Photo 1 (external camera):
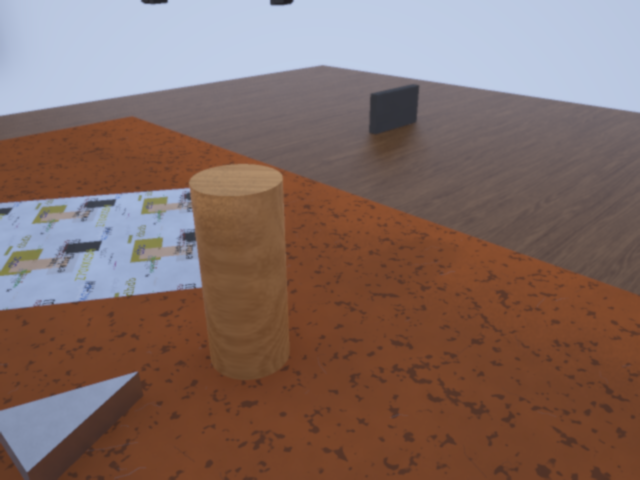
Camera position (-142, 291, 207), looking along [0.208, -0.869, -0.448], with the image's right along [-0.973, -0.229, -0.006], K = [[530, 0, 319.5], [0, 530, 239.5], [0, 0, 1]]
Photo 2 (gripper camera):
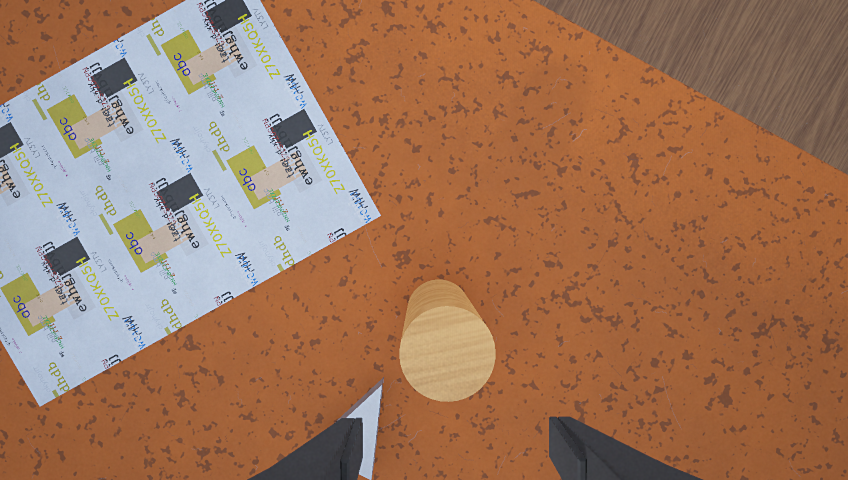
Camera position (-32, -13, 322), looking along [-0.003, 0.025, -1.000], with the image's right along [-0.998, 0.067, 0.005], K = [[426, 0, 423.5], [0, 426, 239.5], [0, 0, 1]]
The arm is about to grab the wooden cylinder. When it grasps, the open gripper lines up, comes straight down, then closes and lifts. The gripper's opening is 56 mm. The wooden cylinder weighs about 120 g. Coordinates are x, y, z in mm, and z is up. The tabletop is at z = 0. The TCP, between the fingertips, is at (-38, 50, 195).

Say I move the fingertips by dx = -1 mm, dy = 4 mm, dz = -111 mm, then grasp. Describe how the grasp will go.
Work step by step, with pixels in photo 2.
Open fingertips: (392, 347) and (491, 346)
Their height above the table: 84 mm
Way in: clear.
The fingers overlap it by 28 mm from their tips.
Width at the pads: 47 mm
Once gripped, the pads press on it head-on.
Weight: about 120 g
Center of mass: (442, 327), 4 mm horizontally from the middle of where it's gripped
The pads can hold that.
Answer: It's held firmly, and lifts cleanly.

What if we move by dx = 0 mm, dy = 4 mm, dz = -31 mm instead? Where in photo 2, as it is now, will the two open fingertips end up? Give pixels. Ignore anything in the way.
(375, 407) and (524, 406)

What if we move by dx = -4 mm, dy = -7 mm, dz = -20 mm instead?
(380, 390) and (541, 389)

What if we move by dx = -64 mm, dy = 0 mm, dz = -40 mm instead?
(539, 376) and (680, 376)

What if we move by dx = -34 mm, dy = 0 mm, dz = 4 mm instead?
(477, 435) and (668, 434)
